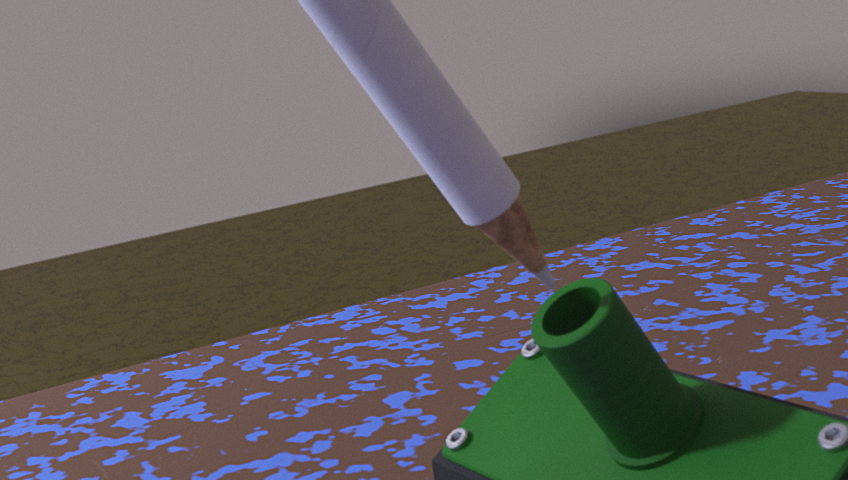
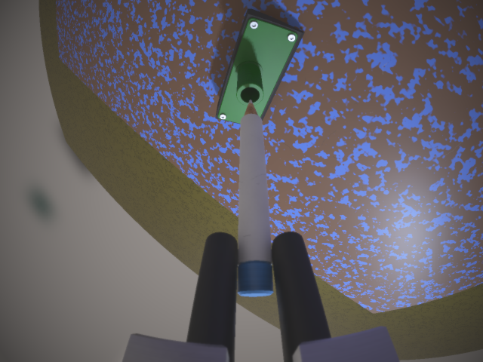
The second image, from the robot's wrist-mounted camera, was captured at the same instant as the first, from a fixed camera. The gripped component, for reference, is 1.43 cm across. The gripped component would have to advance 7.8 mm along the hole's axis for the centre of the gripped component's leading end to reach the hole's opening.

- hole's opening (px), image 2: (250, 95)
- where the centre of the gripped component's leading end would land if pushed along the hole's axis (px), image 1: (570, 311)
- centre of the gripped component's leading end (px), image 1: (553, 287)
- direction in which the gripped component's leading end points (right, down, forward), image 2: [0.00, -0.80, 0.60]
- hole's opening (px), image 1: (570, 310)
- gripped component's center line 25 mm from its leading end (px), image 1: (494, 205)
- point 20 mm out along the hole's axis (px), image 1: (525, 248)
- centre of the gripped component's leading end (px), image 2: (250, 100)
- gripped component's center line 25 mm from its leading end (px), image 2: (251, 121)
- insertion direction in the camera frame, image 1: [0.54, 0.70, 0.46]
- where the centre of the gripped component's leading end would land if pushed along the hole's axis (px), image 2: (250, 95)
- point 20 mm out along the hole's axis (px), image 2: (250, 110)
